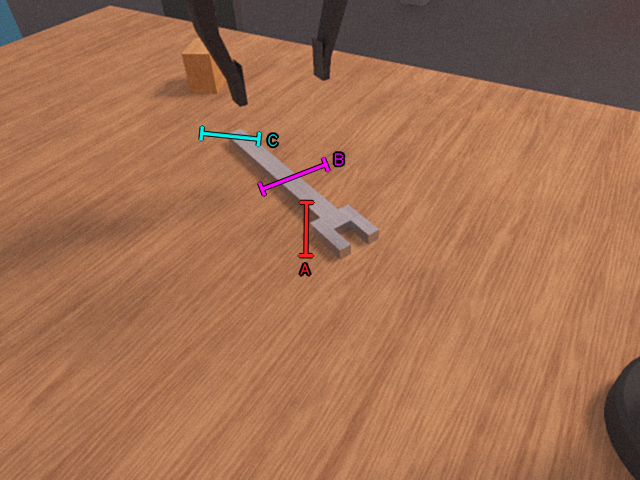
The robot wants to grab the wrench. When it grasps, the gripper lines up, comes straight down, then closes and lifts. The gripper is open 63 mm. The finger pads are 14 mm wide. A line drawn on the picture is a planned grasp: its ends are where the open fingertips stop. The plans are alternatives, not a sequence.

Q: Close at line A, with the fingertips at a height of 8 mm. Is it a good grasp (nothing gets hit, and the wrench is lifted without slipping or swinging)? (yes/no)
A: no

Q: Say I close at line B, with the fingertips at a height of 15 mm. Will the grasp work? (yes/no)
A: no
